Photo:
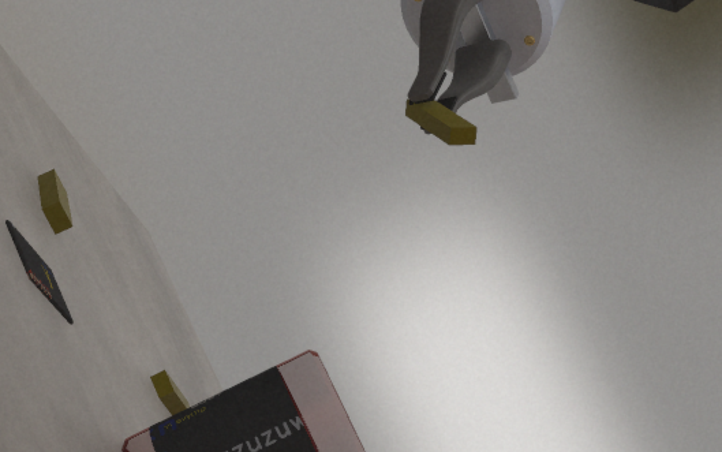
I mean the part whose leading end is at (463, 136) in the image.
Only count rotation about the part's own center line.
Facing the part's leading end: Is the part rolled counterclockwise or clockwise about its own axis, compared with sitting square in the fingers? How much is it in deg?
clockwise, 30°
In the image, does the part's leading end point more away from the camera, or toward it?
toward
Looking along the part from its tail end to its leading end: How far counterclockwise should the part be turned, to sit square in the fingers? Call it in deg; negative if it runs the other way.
-30
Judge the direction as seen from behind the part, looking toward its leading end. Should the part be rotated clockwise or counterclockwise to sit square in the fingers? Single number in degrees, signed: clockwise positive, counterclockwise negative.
+30
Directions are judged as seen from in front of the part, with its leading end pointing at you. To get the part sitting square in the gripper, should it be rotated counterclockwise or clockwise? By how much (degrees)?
counterclockwise, 30°
